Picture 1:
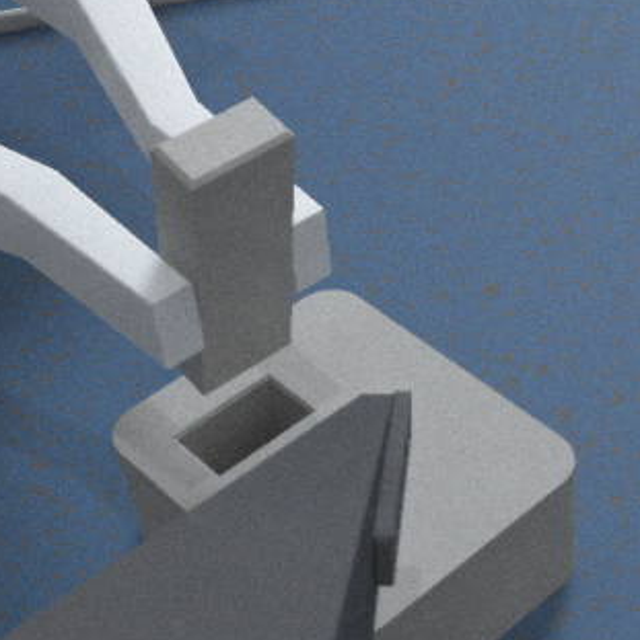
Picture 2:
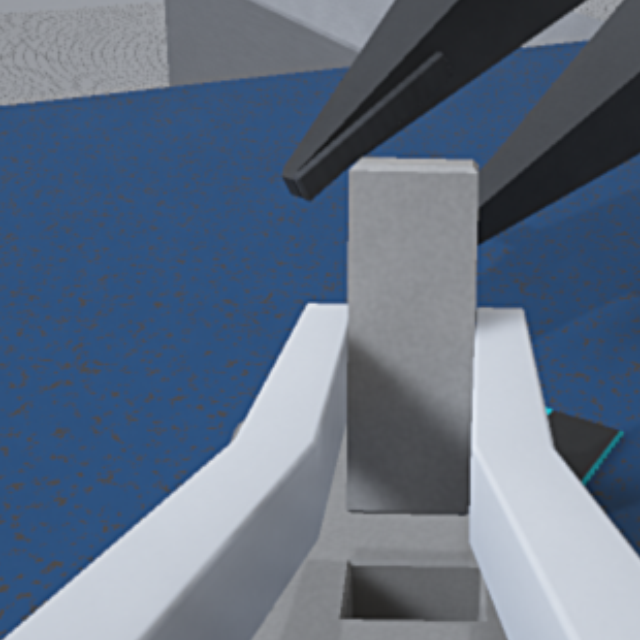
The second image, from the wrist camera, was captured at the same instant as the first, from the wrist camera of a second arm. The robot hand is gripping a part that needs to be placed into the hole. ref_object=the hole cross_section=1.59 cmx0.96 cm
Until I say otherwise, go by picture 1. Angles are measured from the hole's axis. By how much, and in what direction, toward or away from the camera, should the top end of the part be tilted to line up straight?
11° away from the camera
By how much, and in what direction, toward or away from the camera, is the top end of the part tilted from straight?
11° toward the camera
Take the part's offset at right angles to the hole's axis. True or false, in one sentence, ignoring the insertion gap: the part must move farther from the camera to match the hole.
False, it must not move farther from the camera.
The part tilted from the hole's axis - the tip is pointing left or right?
left
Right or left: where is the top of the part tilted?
right
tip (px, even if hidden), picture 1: (230, 353)
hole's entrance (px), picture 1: (244, 424)
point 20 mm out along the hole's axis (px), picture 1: (219, 316)
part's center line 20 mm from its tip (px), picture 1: (227, 254)
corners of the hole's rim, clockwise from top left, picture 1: (176, 437), (267, 377), (311, 410), (218, 474)
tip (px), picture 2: (410, 502)
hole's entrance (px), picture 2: (414, 589)
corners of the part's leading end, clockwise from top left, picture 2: (358, 490), (466, 492), (465, 515), (352, 513)
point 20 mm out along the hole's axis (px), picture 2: (417, 444)
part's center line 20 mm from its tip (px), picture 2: (413, 333)
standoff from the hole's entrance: 12.5 mm
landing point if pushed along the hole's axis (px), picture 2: (409, 592)
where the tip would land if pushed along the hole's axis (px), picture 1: (245, 419)
